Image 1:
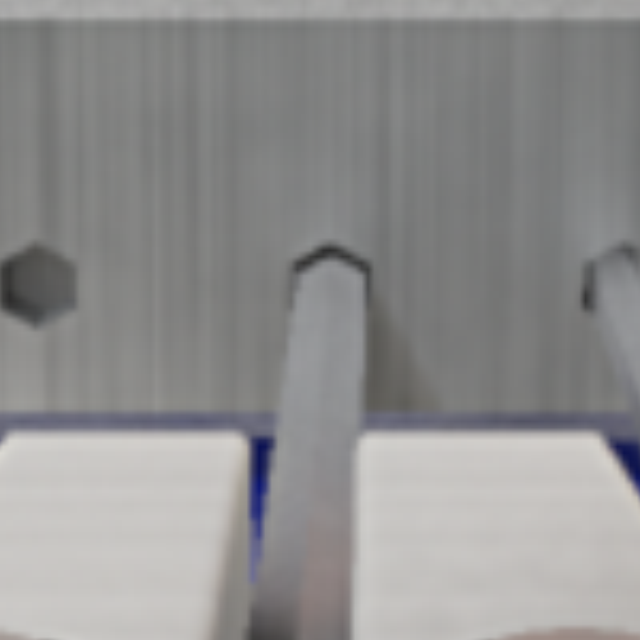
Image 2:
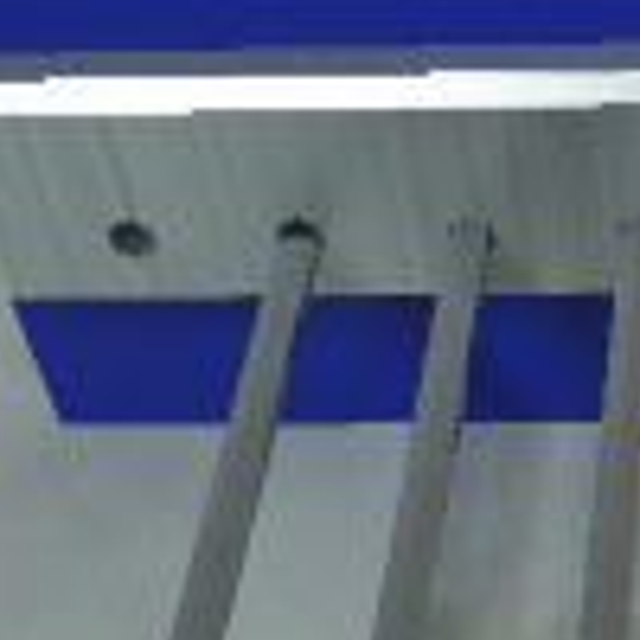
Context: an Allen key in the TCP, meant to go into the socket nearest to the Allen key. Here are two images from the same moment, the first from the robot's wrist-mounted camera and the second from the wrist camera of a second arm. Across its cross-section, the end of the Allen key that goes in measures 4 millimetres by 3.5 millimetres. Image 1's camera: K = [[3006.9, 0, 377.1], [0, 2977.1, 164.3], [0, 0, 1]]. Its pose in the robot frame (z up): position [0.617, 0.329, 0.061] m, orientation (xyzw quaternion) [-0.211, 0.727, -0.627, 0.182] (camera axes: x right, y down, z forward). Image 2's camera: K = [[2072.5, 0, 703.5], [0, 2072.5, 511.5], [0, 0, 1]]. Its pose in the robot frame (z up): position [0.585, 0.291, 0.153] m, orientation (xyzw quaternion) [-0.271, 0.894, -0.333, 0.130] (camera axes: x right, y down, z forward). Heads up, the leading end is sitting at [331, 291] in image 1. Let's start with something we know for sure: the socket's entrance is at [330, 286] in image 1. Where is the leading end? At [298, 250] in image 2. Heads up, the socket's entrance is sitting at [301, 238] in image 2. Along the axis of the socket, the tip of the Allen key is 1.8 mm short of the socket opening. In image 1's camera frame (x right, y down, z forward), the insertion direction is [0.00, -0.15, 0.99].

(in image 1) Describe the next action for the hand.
It's lined up and straight, so slide it straight in.
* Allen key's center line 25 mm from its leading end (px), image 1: [323, 396]
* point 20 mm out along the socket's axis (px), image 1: [323, 365]
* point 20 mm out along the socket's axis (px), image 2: [260, 393]
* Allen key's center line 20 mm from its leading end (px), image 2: [257, 408]
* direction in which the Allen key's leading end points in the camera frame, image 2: [0.04, -0.75, 0.66]
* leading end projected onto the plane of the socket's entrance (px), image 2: [302, 237]
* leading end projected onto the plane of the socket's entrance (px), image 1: [332, 285]
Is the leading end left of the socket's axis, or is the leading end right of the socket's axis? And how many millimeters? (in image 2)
0.1 mm right
